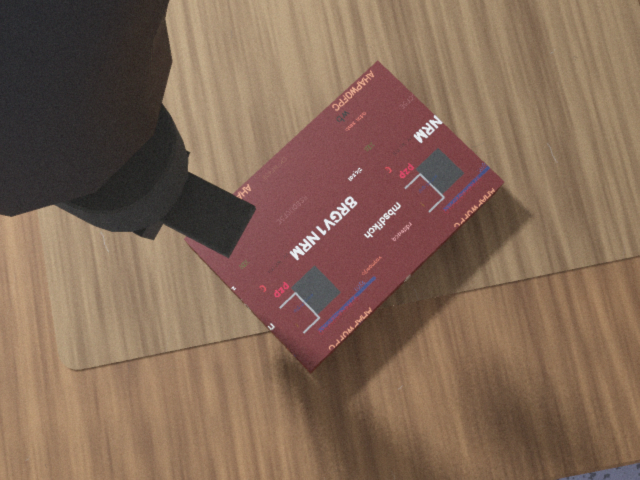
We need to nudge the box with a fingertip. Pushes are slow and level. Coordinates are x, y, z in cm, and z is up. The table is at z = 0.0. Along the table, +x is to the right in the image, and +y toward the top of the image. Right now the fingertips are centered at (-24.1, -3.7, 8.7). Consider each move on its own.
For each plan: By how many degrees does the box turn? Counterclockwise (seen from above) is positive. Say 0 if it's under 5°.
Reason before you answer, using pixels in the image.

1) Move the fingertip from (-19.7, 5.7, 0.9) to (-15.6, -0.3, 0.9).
Center of mass: (344, 215)
Path: (258, 92) to (331, 196)
Looking along the push, its line passes 0.1 cm left of the center of mass.
That leaves almost no lever to turn it.
Answer: 0

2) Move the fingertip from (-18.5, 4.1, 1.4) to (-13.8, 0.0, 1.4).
Center of mass: (344, 215)
Path: (280, 118) to (365, 188)
Looking along the push, its line passes 1.9 cm left of the center of mass.
Pushing on the left turns it clockwise.
Answer: -20
